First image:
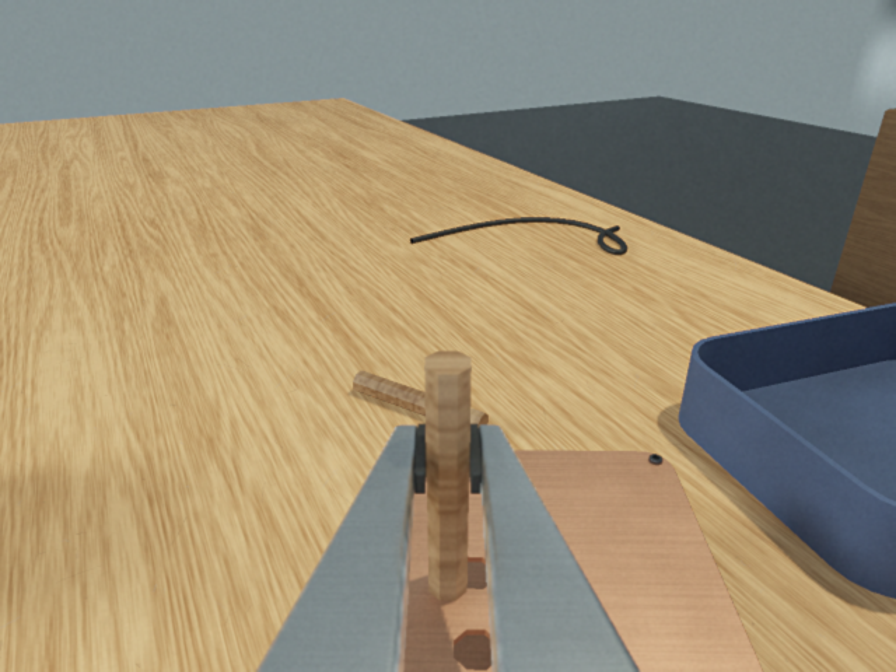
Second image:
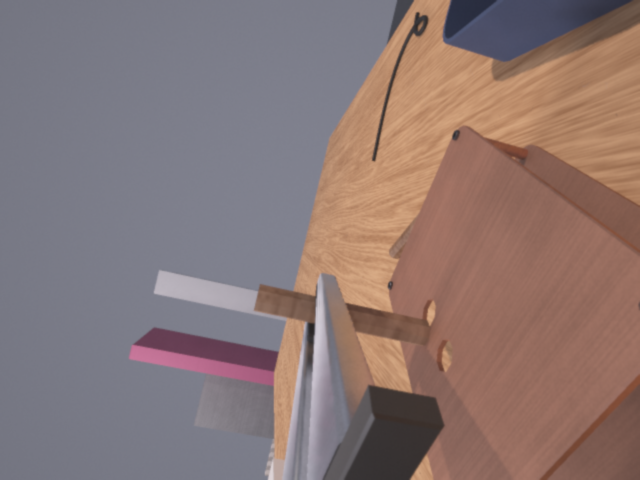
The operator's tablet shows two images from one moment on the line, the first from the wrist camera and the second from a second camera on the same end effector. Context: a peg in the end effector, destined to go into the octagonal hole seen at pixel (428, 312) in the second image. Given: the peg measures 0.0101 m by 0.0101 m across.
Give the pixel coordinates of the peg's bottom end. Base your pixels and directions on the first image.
(447, 585)
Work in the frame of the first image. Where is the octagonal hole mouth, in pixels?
(474, 572)
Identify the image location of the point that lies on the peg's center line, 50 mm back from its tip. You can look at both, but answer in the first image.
(447, 434)
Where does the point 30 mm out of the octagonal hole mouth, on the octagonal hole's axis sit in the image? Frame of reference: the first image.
(476, 488)
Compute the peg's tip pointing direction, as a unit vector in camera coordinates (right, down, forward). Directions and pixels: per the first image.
[0.00, 0.88, 0.47]
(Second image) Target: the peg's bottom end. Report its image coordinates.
(424, 333)
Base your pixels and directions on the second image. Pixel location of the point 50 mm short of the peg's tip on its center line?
(305, 307)
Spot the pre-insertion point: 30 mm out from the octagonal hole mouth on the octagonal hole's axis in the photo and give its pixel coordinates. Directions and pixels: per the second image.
(359, 297)
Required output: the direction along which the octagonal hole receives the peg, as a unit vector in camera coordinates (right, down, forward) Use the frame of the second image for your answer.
[0.97, 0.23, 0.12]
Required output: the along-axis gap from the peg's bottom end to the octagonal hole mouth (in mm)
0.2 mm
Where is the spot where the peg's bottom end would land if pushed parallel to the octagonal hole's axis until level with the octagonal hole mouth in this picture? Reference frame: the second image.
(424, 333)
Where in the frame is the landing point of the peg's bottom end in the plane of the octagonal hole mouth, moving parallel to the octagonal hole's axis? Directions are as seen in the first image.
(447, 585)
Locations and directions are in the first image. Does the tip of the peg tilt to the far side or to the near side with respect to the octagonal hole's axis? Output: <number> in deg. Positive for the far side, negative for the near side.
0
